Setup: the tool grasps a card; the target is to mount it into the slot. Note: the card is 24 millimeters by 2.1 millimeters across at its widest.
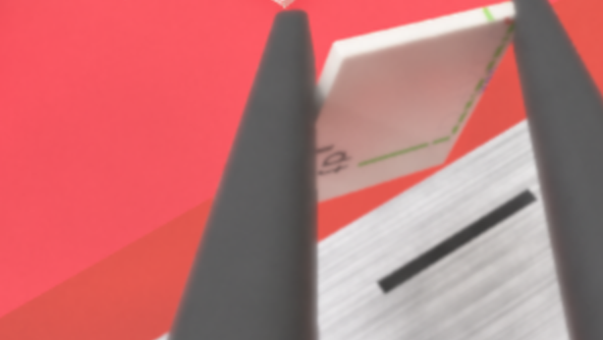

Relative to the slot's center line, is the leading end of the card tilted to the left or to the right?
Left
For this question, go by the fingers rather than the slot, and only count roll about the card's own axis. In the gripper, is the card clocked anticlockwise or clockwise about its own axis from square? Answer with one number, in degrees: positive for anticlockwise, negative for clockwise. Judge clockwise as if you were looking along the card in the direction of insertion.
+24
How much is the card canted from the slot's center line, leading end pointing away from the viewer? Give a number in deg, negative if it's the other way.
+12
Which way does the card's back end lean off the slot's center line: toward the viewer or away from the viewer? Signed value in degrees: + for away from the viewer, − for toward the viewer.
-12
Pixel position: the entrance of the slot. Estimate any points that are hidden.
x=458, y=240
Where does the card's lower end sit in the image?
x=360, y=182
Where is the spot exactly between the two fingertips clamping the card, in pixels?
x=412, y=26
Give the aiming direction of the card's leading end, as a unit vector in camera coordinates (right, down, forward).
[-0.33, 0.63, 0.71]
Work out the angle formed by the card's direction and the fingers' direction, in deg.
80
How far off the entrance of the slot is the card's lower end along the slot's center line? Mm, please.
14.8 mm
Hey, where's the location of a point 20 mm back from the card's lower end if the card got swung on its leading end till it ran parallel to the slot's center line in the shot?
x=321, y=78
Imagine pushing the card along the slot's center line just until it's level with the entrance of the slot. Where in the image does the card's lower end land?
x=385, y=247
